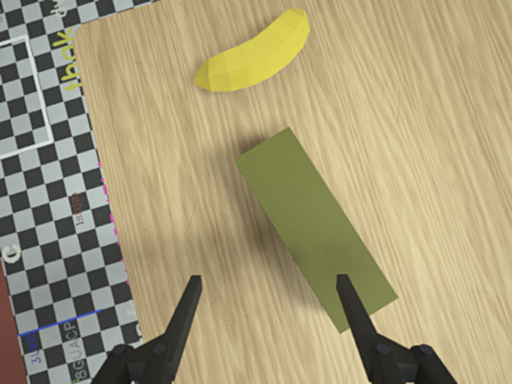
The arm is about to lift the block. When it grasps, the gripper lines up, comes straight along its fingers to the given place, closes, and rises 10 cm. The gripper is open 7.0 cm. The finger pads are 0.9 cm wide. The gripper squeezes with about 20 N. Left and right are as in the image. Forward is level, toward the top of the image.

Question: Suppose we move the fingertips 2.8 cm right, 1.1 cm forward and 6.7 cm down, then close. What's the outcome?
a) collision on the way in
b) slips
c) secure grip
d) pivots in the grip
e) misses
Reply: a
